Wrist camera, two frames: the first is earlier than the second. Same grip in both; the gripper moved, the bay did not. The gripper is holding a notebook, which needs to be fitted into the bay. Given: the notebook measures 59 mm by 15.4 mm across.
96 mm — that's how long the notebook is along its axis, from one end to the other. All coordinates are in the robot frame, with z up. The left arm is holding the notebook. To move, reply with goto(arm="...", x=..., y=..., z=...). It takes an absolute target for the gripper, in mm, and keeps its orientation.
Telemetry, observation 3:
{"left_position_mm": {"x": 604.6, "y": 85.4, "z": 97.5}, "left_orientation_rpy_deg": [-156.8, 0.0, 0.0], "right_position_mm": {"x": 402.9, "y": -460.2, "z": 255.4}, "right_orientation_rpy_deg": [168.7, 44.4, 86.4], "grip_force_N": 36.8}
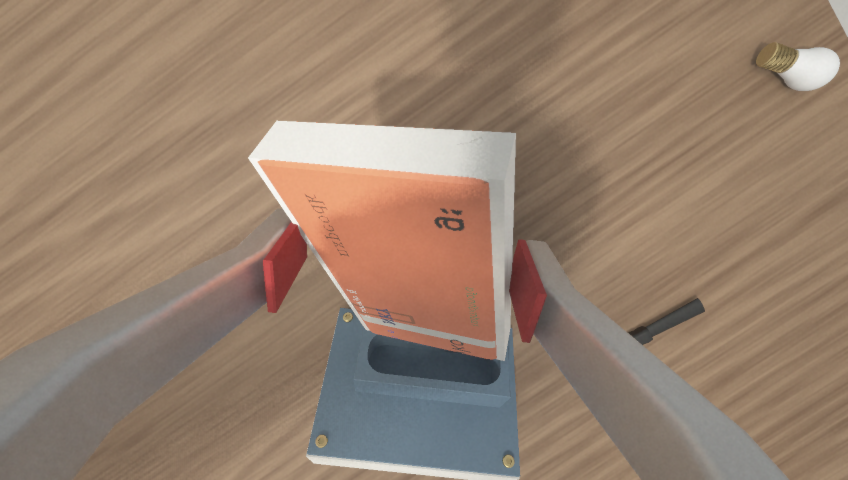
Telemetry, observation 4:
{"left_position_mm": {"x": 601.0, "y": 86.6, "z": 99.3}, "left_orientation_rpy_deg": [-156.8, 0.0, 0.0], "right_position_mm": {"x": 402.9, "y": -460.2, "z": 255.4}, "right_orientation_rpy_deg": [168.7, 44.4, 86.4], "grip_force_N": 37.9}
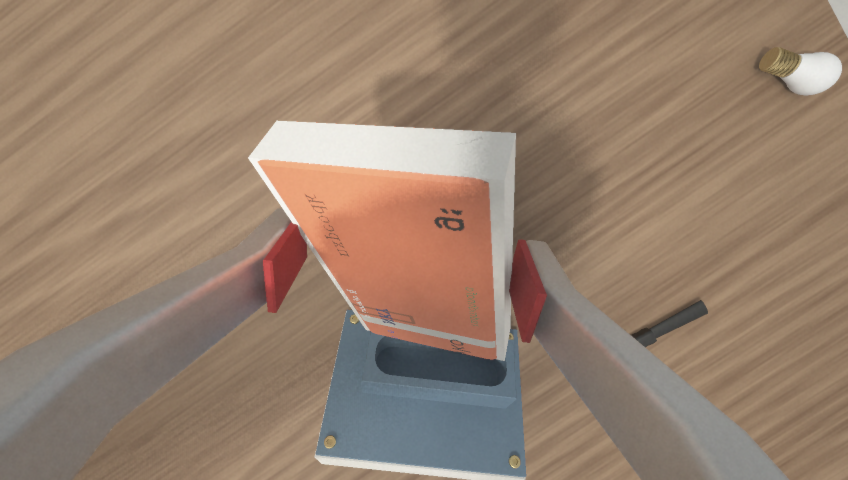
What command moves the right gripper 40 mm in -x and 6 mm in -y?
goto(arm="right", x=362.9, y=-466.2, z=255.4)
